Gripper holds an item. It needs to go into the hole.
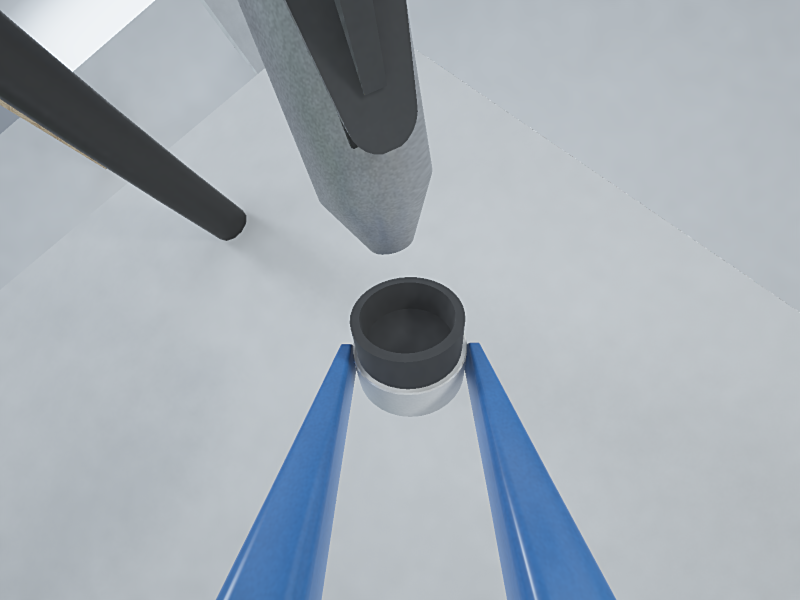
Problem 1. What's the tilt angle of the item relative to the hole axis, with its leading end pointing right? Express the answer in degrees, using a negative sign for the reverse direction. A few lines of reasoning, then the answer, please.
Leading end at (391, 241)
10 mm back along its center line: (380, 201)
If it were straight, that would be at (387, 201)
The difference has a component of 7.1 px left
At about 4.75 px/mm, that's 7.1 / 4.75 = 1.5 mm
Its tail end leans asin(1.5 / 10) = 9° that way, so its leading end points right
=> 9

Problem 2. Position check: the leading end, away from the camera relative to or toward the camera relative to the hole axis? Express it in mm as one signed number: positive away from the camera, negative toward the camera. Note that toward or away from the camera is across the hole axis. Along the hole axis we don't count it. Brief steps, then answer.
Leading end at (391, 241), hole at (406, 314)
Gap along the axis ≈ 24.3 mm
Pushed straight in, it lands at (398, 313)
Its miss has a component of 1.3 px away from the camera
Scale that way ≈ 2.56 px/mm
Offset = 1.3 / 2.56 = 0.5 mm
=> 0.5

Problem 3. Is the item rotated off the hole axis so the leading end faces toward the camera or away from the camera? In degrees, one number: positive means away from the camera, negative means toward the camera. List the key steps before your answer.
Leading end at (391, 241)
10 mm back along its center line: (380, 201)
If it were straight, that would be at (387, 201)
The difference has a component of 1.4 px away from the camera
At about 2.23 px/mm, that's 1.4 / 2.23 = 0.6 mm
Its tail end leans asin(0.6 / 10) = 3° that way, so its leading end points toward the camera
=> -3

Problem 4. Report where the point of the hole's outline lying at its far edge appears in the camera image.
(403, 282)

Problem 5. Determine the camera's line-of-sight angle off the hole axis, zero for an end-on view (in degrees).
43°

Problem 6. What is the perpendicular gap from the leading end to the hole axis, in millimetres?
2.4 mm
